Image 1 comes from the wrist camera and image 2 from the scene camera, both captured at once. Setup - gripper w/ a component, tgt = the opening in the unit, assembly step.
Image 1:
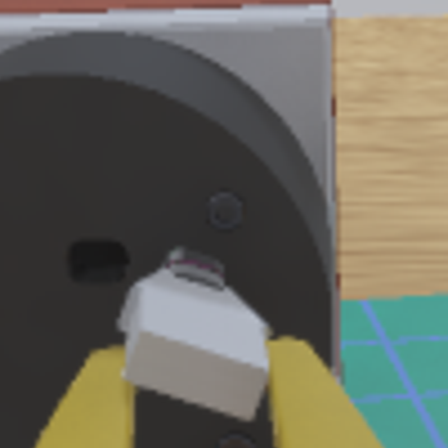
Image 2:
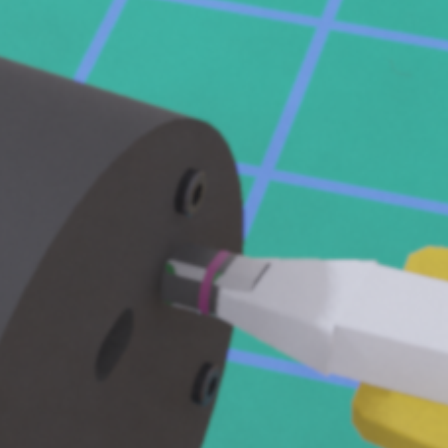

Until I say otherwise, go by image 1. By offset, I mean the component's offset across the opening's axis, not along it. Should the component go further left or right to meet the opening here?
left

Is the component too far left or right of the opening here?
right

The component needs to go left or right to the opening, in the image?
Left

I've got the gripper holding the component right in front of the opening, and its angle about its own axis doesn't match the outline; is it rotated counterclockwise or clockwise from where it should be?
It's rotated 22° clockwise from where it should be.

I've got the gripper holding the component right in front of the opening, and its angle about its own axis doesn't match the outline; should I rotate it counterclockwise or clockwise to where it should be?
Rotate it 22° counterclockwise.

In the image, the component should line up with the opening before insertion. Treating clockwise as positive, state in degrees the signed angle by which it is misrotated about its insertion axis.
+22°

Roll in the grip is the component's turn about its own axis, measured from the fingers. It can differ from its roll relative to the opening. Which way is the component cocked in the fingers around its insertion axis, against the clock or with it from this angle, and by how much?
With the clock, 22°

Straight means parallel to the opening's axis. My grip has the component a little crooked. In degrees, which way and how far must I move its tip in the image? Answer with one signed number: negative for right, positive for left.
-5°

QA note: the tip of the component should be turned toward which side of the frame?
Right

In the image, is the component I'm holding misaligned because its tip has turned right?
No
